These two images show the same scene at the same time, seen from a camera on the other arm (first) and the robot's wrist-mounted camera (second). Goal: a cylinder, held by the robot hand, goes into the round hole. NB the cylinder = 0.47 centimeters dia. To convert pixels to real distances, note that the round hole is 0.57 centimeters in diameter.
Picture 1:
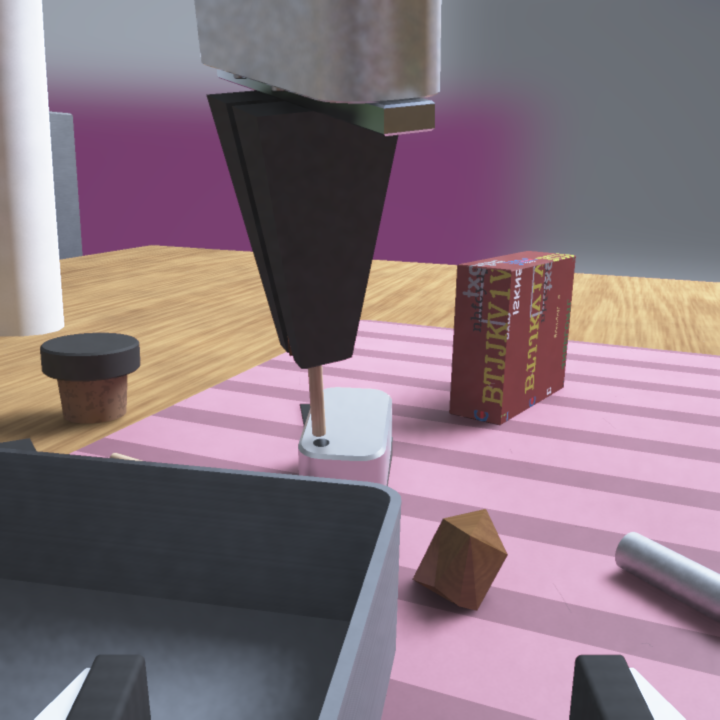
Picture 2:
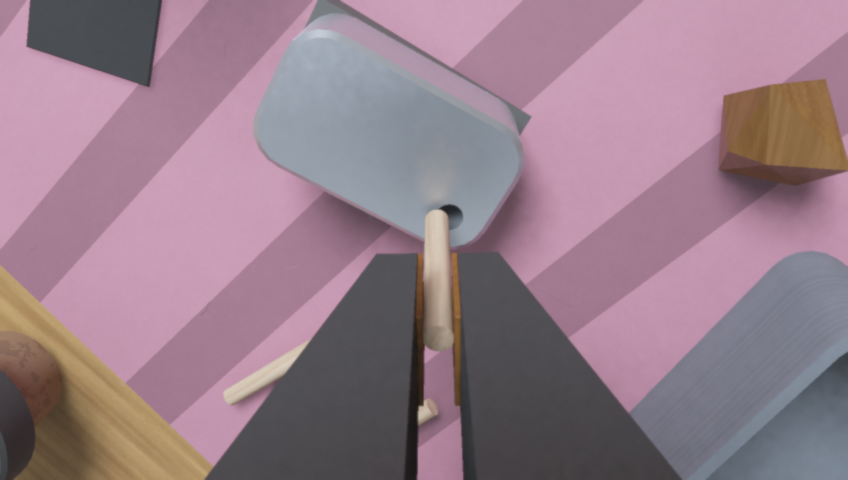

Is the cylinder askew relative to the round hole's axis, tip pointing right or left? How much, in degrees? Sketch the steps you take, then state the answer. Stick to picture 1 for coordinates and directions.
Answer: Tip at [319, 433]
20 mm back along its center line: [315, 381]
If it were straight, that would be at [318, 380]
The difference has a component of 2.3 px left
At about 3.06 px/mm, that's 2.3 / 3.06 = 0.8 mm
Its tail end leans asin(0.8 / 20) = 2° that way, so its tip points right
=> 2° right

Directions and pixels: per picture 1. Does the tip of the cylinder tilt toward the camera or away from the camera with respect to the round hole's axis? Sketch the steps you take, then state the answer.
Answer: If it were straight, the cylinder would be seen about 60° from end-on
It's seen about 58° from end-on
Its tail end leans 60 - 58 = 2° toward the camera, so its tip points away from the camera
=> away

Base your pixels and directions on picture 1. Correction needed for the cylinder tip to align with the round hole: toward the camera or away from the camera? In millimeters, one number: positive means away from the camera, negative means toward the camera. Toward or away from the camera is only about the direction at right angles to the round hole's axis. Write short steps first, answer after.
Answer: Picture 1: tip at [319, 433], round hole at [321, 442]
Picture 2: tip at [436, 220], round hole at [449, 217]
Let g be the gap along the axis, d the offset away from picture 1's camera, and s the offset to the right in picture 1
s ≈ -0.7 mm
In picture 1 it looks 3.2 mm out along the axis: 0.86 g + 0.51 d = 3.2
In picture 2 it looks -2.5 mm across the axis (right is positive): -0.93 d + 0.36 s = -2.5
Solving: g = 2.3 mm, d = 2.4 mm
=> -2.4
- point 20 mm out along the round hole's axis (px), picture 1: [320, 389]
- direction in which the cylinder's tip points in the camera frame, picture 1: [0.03, 0.90, 0.44]
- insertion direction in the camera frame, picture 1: [0.00, 0.91, 0.41]
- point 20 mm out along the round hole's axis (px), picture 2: [449, 260]
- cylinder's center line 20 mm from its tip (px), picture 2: [437, 269]
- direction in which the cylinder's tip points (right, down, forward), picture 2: [0.01, -0.46, 0.89]
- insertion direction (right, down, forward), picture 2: [0.03, -0.42, 0.91]
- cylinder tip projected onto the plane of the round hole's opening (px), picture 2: [437, 216]
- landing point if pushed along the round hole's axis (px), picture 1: [319, 439]

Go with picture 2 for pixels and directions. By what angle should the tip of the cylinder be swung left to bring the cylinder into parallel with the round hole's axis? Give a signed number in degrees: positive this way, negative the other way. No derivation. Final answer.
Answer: -1

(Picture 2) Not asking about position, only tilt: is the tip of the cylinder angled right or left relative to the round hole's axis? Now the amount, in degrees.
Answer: 1° left
